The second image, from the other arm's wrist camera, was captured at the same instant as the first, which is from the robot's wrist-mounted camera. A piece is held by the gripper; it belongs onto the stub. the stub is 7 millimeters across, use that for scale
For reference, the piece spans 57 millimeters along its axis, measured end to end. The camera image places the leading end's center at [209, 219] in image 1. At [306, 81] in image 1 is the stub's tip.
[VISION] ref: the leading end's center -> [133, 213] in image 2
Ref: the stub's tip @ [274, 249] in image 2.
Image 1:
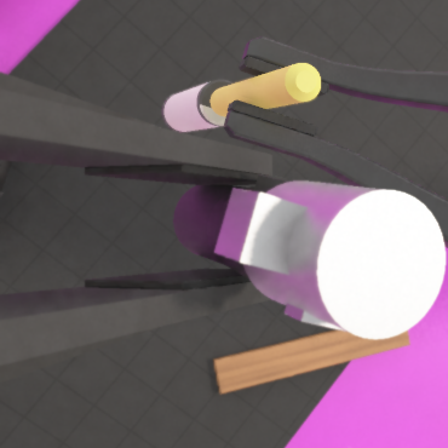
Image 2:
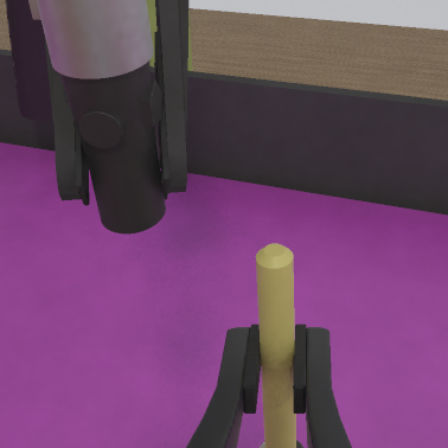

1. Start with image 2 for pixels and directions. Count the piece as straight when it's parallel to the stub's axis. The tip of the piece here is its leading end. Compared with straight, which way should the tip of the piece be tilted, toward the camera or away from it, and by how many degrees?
Toward the camera, 6°

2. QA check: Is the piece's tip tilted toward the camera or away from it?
The tip is tilted 6° away from the camera.

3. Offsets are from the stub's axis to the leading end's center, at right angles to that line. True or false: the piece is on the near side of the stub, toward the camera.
False

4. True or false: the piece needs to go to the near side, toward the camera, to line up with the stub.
True
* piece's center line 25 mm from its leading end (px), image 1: [268, 234]
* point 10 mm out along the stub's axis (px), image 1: [327, 76]
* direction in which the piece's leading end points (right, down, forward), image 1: [-0.53, -0.10, 0.84]
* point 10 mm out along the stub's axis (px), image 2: [272, 204]
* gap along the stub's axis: 0.9 mm
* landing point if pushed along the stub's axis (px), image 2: [134, 217]
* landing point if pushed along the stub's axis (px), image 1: [208, 219]

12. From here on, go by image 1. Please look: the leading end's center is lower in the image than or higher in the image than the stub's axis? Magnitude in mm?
lower, 23.4 mm

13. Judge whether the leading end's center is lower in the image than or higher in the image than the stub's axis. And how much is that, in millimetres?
lower, 23.4 mm

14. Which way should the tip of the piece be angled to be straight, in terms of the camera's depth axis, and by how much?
Away from the camera, 6°

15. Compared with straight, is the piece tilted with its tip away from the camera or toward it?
It's tilted with its tip toward the camera.
